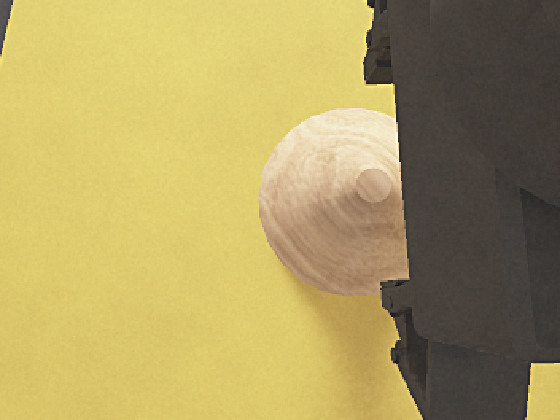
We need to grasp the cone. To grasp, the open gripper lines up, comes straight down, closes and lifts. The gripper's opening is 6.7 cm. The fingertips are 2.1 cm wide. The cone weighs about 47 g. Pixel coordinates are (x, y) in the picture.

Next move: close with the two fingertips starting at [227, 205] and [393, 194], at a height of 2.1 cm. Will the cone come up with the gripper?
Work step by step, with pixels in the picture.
Way in: a finger hits the cone at [400, 182].
Answer: No
